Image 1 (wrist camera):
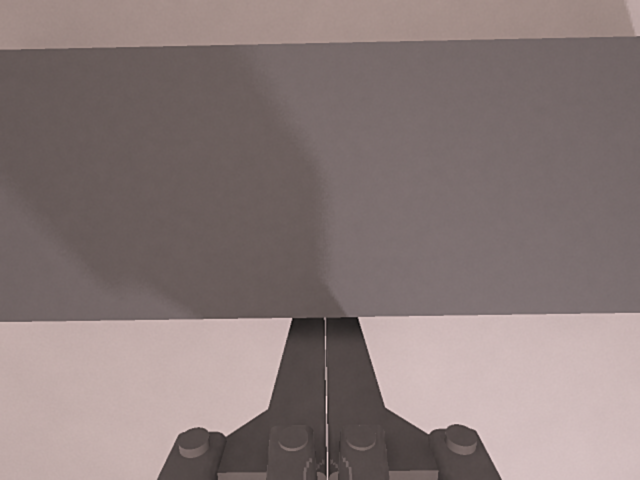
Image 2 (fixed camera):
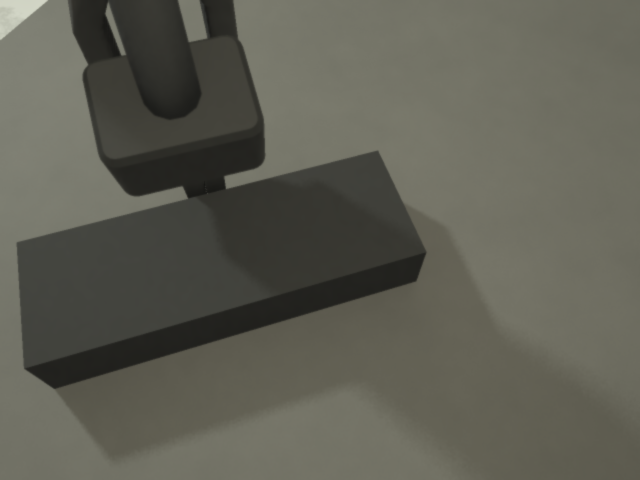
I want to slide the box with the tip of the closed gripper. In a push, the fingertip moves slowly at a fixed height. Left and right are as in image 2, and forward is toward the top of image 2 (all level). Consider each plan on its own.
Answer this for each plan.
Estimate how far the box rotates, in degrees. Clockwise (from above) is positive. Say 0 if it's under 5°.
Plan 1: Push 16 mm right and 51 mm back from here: 0
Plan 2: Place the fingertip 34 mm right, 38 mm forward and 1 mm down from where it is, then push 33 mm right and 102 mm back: 44
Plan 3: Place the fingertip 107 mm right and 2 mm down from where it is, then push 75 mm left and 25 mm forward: -29
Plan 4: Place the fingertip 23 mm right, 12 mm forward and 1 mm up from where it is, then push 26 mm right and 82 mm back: 45
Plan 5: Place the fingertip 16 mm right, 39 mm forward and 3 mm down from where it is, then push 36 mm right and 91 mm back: 36
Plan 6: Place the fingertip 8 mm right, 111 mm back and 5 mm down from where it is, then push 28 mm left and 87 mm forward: 40
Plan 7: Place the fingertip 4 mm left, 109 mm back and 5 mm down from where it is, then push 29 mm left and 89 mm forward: 45
